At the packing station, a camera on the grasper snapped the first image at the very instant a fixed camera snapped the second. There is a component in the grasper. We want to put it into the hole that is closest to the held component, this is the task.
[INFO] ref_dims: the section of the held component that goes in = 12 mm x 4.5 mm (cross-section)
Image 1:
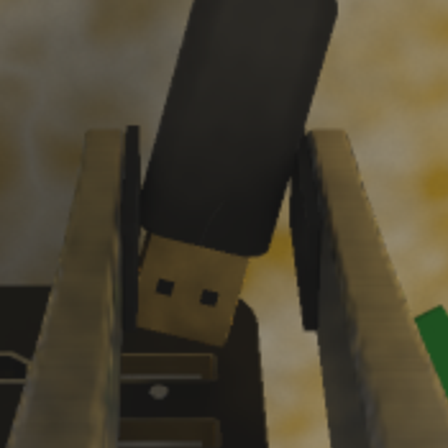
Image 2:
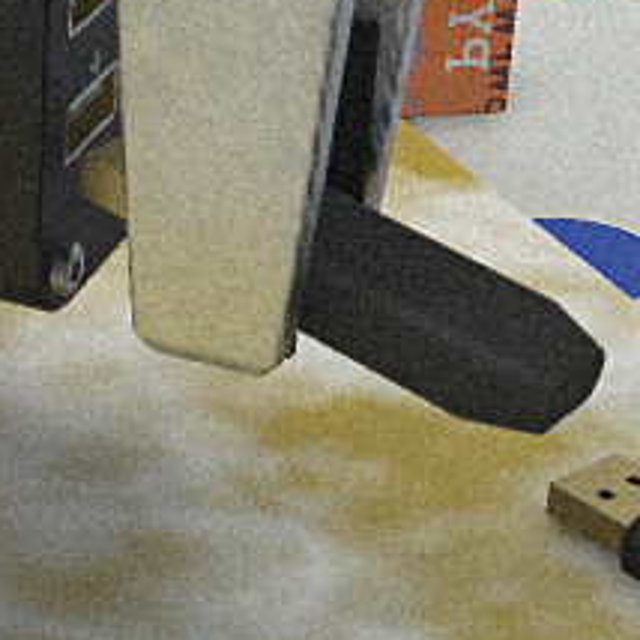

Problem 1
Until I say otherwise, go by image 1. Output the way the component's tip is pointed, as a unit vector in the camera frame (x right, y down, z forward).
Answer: [-0.26, 0.94, 0.22]
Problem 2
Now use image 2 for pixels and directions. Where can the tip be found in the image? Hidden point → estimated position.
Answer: [116, 153]
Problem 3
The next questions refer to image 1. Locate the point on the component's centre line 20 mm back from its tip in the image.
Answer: [218, 171]
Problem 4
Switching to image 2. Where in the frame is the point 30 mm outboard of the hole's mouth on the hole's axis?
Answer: [404, 176]
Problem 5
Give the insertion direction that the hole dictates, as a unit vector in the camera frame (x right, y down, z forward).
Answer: [-0.87, -0.17, 0.46]
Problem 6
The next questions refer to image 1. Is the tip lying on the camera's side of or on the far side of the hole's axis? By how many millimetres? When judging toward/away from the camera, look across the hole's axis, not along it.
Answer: 2.9 mm to the far side
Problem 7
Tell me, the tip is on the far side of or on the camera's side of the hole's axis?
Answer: far side
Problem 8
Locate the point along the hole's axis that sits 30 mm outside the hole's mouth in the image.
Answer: [158, 134]
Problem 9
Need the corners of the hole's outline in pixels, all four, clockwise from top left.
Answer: [107, 356], [211, 356], [212, 379], [105, 379]
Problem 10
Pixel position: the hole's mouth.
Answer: [159, 367]
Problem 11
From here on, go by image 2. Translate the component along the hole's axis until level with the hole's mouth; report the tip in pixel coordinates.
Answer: [83, 146]
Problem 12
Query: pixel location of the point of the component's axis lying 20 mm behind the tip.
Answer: [294, 247]
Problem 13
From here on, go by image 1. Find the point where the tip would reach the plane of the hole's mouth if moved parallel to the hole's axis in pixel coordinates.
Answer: [174, 354]
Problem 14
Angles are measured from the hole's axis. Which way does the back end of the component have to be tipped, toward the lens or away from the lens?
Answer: Toward the lens
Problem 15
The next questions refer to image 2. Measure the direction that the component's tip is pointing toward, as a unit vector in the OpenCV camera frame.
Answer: [-0.71, -0.38, 0.59]
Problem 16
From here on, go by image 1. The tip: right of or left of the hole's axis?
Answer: right
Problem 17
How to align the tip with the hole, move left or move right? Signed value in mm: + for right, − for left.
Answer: -1.7
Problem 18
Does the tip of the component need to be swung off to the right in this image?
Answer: Yes.
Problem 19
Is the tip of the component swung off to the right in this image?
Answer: No.
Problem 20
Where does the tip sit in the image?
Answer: [174, 329]
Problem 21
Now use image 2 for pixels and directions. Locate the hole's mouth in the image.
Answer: [91, 112]
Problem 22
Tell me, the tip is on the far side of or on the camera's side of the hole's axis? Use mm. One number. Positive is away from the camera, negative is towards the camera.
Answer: -0.2
